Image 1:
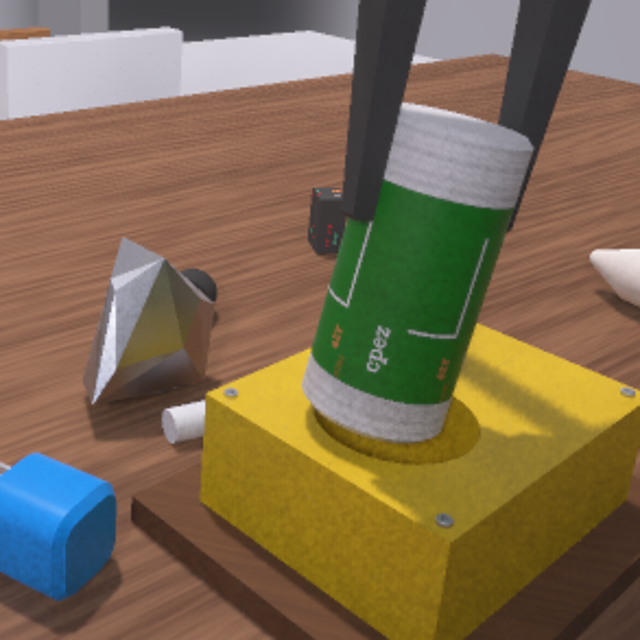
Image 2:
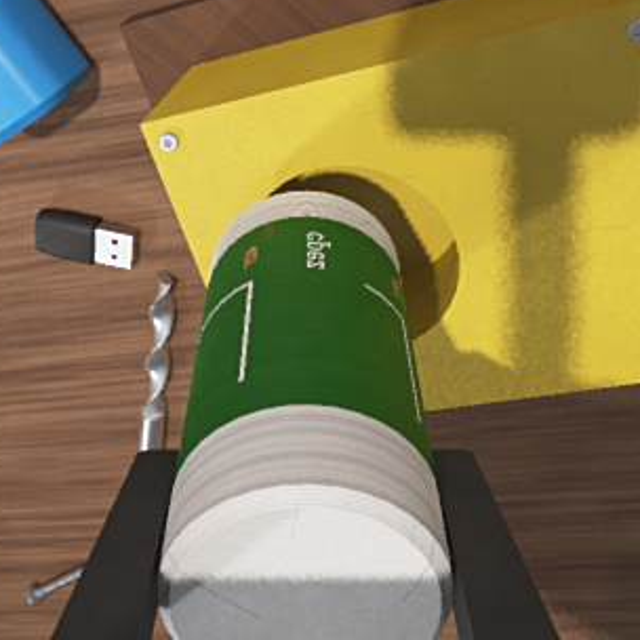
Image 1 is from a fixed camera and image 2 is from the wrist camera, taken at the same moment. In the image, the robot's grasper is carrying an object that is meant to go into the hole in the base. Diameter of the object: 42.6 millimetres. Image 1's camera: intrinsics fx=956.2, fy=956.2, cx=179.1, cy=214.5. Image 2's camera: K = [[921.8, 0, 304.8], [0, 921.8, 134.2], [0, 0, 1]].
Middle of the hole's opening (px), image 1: (395, 416)
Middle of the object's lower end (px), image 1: (369, 408)
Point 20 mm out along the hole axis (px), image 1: (403, 358)
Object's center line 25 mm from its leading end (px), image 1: (392, 333)
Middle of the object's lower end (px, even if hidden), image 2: (305, 269)
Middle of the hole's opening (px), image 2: (351, 263)
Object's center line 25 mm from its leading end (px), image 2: (305, 334)
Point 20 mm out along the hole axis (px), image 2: (337, 311)
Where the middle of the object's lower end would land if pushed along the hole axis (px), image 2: (308, 258)
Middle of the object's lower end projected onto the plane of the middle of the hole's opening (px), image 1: (367, 422)
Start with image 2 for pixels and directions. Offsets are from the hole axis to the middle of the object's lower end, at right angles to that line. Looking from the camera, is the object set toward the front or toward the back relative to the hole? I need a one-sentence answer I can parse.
It is set toward the back.
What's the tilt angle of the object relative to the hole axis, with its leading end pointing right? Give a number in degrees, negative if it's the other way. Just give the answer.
-10.5
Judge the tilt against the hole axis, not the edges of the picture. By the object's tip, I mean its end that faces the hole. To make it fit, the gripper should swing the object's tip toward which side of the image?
Right
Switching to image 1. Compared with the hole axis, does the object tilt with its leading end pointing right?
No
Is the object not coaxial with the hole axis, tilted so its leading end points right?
No
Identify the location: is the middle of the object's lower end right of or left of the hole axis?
Left
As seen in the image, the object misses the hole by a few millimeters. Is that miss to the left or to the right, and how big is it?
To the left, 7.8 mm
